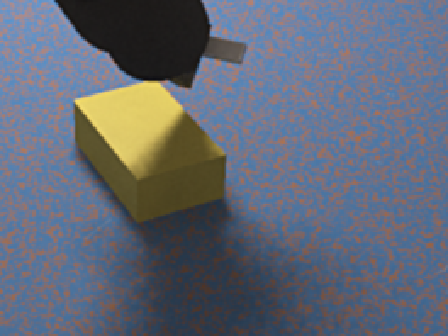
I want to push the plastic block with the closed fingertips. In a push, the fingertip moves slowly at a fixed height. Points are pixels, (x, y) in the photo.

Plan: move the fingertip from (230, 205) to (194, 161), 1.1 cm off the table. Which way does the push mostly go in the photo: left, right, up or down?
up

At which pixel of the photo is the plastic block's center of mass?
(147, 147)

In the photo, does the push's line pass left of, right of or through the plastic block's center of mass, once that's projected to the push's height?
Right of it

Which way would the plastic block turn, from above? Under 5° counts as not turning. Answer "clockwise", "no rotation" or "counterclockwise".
counterclockwise
